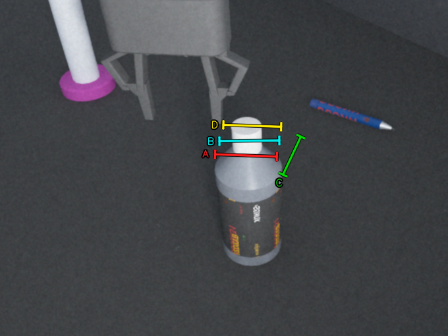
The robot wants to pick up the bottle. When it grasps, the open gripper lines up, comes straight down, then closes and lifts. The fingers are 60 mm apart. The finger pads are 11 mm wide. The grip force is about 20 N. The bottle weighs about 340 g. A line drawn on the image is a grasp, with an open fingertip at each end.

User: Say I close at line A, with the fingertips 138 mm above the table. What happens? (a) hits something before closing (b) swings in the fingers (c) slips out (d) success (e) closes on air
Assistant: d
